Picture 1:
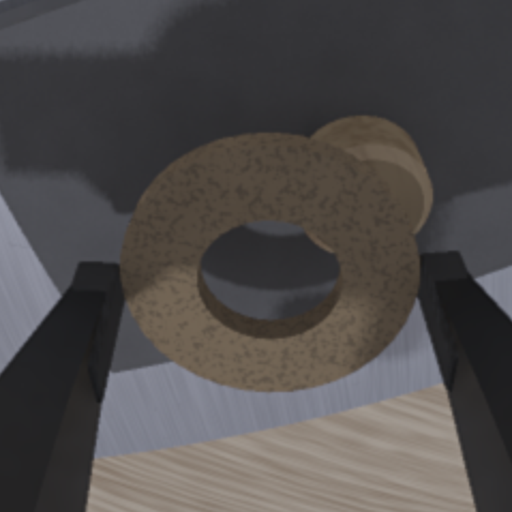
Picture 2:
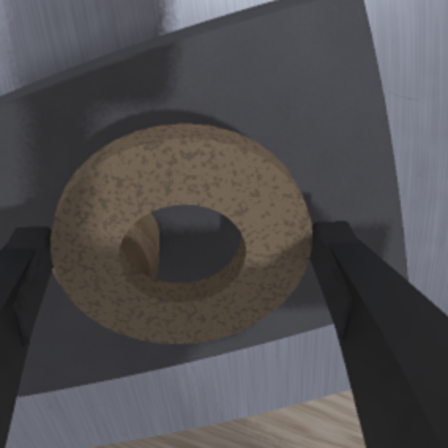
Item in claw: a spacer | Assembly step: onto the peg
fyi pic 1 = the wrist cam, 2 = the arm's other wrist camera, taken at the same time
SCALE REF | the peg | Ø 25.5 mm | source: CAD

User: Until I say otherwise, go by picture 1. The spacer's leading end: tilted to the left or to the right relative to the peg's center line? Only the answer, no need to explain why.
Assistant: Right

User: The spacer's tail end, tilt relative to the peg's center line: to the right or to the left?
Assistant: Left

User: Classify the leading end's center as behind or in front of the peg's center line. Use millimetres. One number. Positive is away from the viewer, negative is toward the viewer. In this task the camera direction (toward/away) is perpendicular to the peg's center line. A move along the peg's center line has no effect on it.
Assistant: 7.3

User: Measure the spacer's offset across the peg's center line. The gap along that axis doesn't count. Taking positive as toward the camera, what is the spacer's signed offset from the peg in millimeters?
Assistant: -7.3 mm

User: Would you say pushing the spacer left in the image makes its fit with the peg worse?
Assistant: Yes

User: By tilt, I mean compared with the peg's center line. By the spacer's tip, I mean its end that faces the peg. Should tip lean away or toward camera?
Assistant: toward

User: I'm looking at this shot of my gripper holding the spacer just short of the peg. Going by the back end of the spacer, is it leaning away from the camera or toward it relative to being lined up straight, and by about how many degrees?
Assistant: Toward the camera, 6°
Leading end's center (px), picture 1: [270, 264]
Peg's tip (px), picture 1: [367, 209]
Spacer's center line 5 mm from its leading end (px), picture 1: [269, 279]
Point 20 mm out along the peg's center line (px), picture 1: [384, 277]
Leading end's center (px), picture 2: [181, 238]
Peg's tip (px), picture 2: [102, 267]
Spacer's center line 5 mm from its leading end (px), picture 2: [182, 253]
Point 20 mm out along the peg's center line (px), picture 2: [90, 325]
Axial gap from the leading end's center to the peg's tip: 3.2 mm
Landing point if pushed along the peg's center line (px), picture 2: [181, 230]
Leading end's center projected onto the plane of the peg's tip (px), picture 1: [269, 254]
